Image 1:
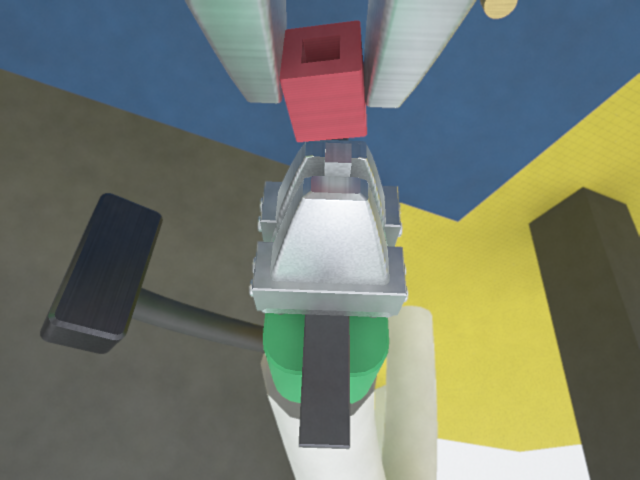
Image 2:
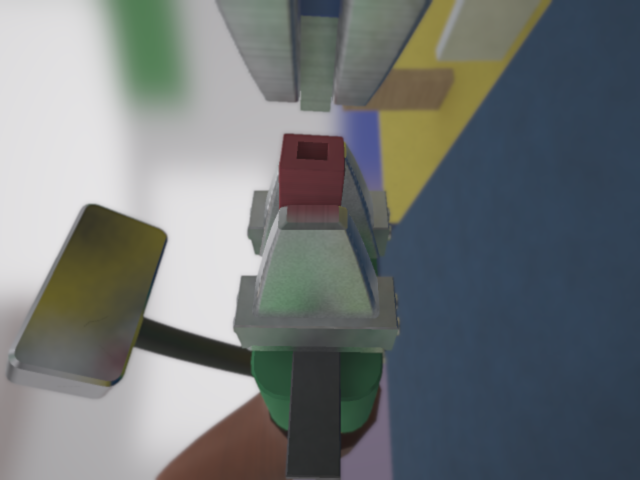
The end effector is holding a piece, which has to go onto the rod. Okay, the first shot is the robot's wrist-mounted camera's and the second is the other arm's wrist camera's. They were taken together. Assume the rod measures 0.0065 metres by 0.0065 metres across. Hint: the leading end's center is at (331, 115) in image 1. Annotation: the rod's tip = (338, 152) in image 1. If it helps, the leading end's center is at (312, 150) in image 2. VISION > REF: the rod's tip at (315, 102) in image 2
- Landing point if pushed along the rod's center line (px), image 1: (329, 153)
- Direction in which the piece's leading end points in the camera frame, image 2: [0.06, -0.70, -0.71]
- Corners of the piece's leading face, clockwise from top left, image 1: (300, 95), (365, 88), (367, 137), (296, 143)
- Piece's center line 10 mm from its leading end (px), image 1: (325, 77)
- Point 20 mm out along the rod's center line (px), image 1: (344, 85)
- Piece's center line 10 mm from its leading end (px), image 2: (311, 184)
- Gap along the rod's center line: 12.2 mm
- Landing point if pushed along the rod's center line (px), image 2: (314, 108)
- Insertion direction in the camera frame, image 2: [0.05, -0.57, -0.82]
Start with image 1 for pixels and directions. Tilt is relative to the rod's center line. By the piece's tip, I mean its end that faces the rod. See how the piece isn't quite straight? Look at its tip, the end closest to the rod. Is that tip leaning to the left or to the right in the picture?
Right
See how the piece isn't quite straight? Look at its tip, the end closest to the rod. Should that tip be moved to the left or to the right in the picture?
Left
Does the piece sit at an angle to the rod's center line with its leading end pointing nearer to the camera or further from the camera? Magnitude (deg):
Further, 1°
